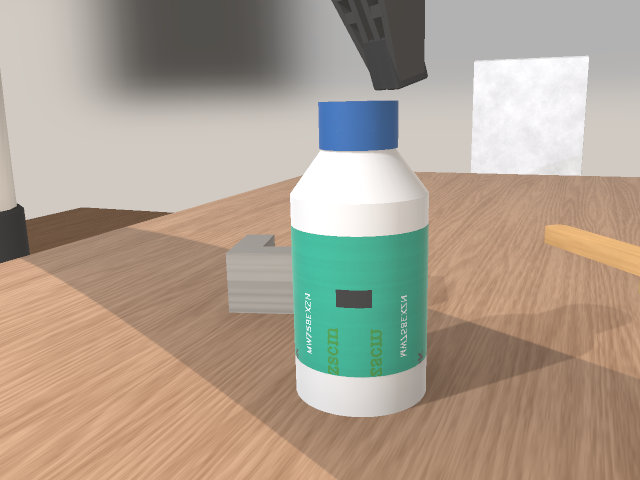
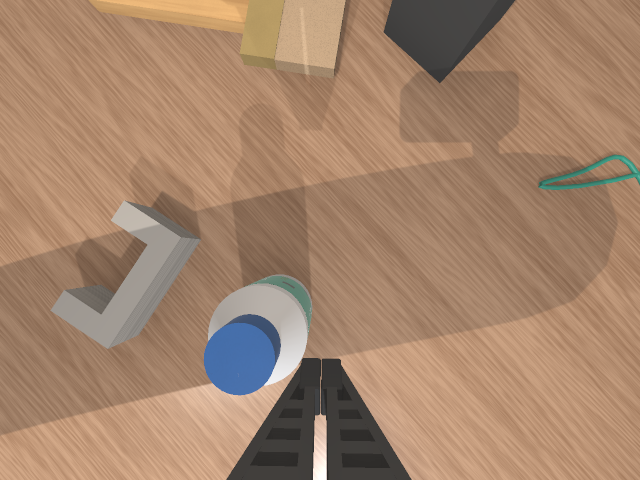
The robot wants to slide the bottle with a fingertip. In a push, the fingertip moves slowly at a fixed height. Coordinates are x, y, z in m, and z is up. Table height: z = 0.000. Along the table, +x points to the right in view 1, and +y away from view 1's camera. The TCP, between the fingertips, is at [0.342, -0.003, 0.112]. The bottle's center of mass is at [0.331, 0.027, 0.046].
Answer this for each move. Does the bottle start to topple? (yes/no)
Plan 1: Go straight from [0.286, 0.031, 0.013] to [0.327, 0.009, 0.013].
no
